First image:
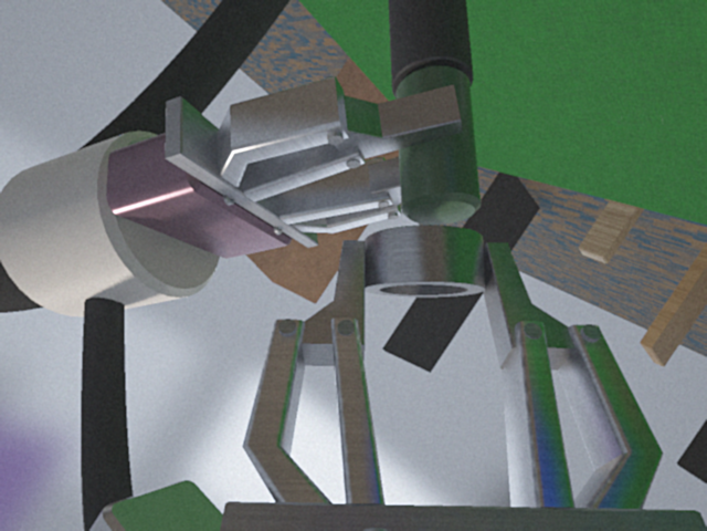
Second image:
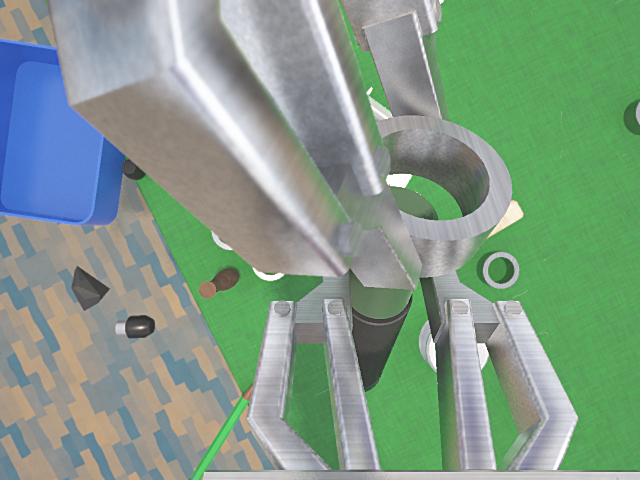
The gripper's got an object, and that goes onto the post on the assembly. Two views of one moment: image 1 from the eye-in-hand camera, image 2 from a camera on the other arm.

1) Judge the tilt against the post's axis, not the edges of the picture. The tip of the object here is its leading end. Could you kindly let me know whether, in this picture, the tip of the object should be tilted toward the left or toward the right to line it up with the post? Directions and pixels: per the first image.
The tip should be tilted toward the left.
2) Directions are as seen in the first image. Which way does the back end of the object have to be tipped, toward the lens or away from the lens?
Toward the lens
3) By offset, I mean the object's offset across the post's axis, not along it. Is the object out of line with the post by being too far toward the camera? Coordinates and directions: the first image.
No
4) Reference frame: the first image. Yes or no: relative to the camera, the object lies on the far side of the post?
Yes
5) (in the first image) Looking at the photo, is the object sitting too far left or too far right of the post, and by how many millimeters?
Too far left, 6 mm
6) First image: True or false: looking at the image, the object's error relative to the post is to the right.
False
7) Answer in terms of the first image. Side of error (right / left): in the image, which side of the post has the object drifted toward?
Left
